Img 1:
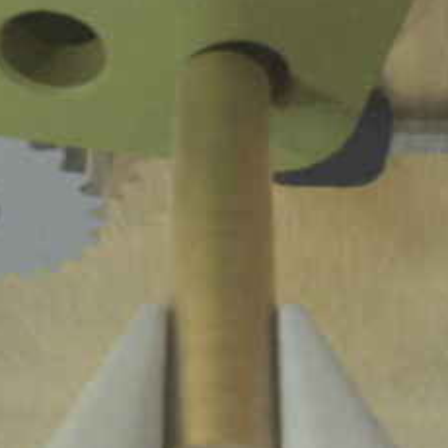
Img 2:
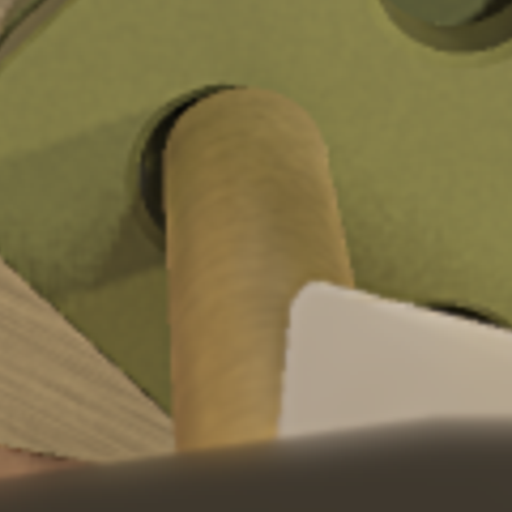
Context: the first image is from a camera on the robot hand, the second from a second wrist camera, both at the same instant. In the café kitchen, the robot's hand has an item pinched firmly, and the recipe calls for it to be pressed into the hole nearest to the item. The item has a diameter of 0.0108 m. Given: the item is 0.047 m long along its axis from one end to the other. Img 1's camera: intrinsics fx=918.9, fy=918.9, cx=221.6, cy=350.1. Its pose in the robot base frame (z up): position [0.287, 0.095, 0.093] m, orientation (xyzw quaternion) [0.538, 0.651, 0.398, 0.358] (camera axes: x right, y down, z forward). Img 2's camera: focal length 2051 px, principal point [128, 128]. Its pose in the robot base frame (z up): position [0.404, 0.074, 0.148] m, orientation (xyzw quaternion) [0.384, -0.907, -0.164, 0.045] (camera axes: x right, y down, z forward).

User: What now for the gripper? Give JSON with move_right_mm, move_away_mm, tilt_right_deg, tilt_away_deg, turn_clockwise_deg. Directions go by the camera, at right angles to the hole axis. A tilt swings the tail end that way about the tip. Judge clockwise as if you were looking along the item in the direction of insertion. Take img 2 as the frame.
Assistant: {"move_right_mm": -1.2, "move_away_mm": 1.5, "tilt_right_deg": -2, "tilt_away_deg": -5, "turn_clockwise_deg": 0}

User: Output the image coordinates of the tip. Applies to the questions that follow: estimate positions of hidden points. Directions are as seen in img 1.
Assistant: [222, 87]

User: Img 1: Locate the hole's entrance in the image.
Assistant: [239, 83]

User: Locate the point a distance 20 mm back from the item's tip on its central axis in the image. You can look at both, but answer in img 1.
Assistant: [222, 226]

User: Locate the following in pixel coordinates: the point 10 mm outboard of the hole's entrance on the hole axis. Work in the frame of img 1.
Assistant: [236, 154]

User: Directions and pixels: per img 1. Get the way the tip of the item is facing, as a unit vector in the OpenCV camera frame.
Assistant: [0.00, -0.87, 0.50]

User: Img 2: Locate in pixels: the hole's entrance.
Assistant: [227, 180]

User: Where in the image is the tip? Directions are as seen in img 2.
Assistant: [244, 162]

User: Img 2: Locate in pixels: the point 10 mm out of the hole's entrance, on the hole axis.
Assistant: [227, 238]

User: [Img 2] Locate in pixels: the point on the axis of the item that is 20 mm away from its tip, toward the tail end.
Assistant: [262, 308]

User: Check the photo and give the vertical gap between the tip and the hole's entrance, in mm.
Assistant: 0.6 mm

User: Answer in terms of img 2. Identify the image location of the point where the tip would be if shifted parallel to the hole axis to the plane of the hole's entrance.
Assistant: [244, 159]

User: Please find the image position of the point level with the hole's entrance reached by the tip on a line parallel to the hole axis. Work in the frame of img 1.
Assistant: [222, 83]
